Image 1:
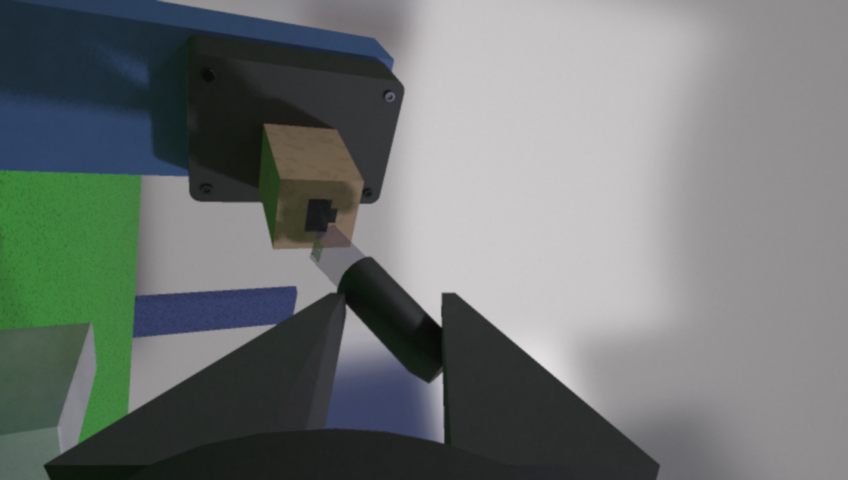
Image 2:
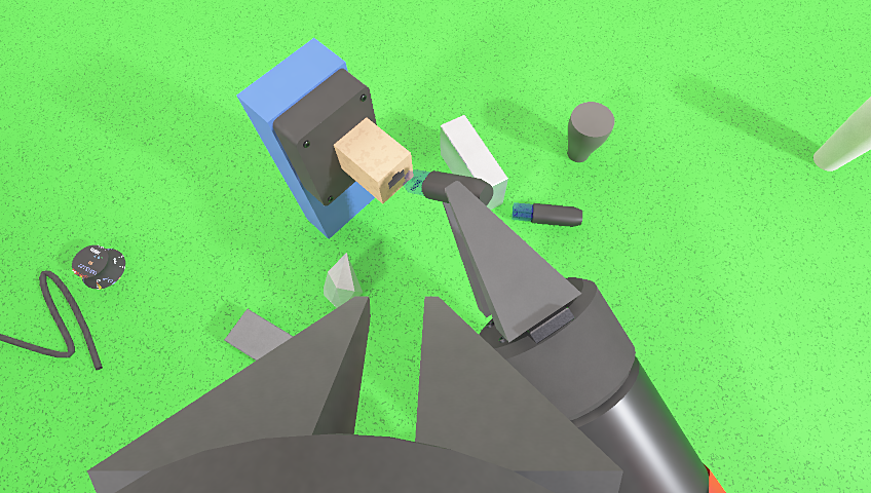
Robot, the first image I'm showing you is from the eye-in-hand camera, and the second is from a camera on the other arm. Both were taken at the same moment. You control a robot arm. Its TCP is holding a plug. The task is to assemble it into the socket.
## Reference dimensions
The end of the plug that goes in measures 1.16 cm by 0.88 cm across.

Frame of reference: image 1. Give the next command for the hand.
Tilt the plug's rear end 21 deg left and 23 deg toward the camera, pivoting on its tip. Shift the plug 1.6 mm right and 4.3 mm toward the camera. Then push it straight in.
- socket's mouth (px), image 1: (318, 215)
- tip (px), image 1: (321, 240)
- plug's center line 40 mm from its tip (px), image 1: (412, 336)
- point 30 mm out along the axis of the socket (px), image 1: (342, 281)
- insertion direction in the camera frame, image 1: [-0.37, -0.61, 0.70]
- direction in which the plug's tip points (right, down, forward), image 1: [-0.69, -0.66, 0.28]
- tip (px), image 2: (410, 180)
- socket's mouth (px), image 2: (396, 179)
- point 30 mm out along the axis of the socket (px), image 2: (435, 211)
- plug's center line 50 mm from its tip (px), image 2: (483, 194)
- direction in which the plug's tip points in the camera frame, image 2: [-0.75, -0.22, 0.63]
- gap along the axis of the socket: 6.5 mm
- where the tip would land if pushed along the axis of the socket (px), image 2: (402, 173)
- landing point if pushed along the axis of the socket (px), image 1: (316, 228)

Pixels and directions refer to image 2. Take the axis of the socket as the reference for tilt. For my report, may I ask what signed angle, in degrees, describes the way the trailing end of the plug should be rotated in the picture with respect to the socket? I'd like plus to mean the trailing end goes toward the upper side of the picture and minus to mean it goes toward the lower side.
-20°

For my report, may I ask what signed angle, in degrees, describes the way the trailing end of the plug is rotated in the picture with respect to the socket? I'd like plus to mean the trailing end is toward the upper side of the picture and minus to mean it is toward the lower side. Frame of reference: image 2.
+20°

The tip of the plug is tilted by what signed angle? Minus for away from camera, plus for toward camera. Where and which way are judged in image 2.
-24°

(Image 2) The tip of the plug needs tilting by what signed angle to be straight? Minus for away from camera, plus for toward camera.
+24°
